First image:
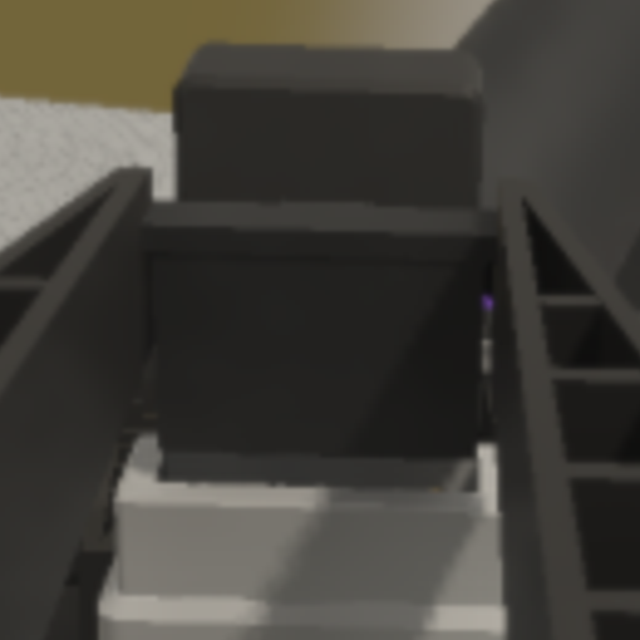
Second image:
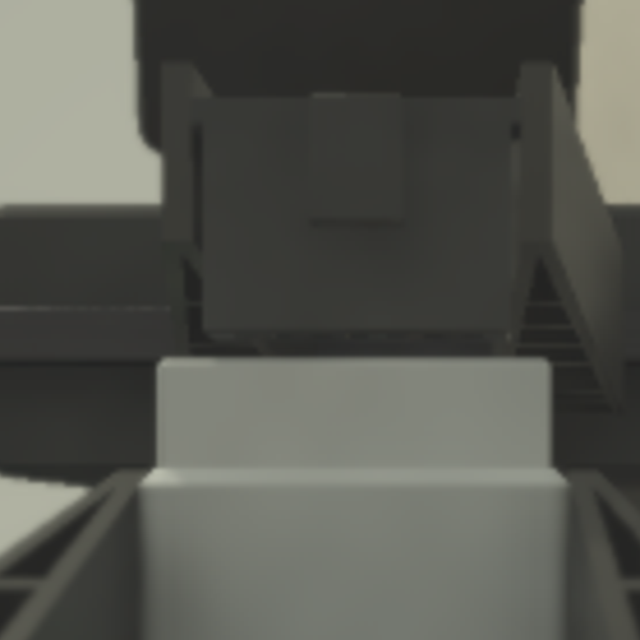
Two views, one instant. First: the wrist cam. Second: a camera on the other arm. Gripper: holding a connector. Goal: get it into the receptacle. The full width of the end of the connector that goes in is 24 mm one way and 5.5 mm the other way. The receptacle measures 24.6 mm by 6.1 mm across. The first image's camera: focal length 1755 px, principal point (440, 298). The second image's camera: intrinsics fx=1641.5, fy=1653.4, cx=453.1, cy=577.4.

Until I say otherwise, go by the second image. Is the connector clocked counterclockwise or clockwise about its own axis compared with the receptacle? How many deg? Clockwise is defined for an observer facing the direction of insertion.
0°
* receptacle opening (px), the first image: (320, 469)
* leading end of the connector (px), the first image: (320, 442)
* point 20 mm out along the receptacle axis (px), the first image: (322, 222)
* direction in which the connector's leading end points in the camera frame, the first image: [-0.03, 0.94, 0.35]
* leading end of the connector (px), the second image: (359, 337)
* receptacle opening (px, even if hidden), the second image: (359, 366)
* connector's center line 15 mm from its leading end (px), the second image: (358, 146)
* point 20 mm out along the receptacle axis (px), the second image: (358, 111)
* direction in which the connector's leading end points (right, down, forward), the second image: [0.00, 1.00, 0.03]
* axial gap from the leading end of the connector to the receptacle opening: 2.3 mm
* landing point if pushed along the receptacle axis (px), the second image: (359, 366)
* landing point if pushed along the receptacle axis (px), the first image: (320, 469)
